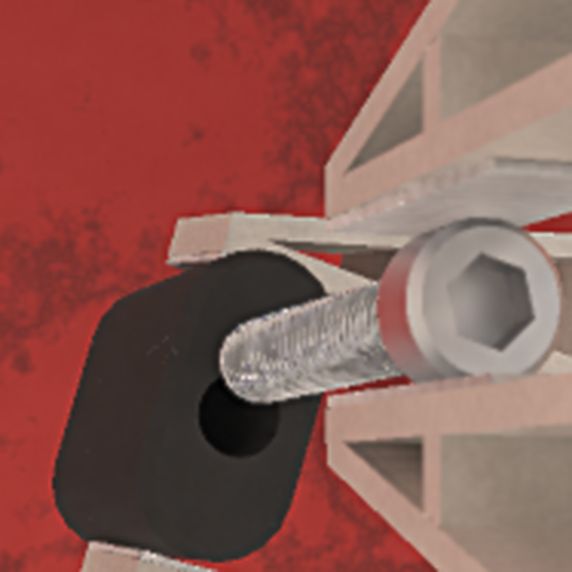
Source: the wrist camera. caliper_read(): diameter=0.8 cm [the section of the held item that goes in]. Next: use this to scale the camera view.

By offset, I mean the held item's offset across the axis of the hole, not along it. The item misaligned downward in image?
No
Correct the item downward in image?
Yes
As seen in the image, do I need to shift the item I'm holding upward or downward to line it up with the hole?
downward
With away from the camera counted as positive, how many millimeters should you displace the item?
-3 mm
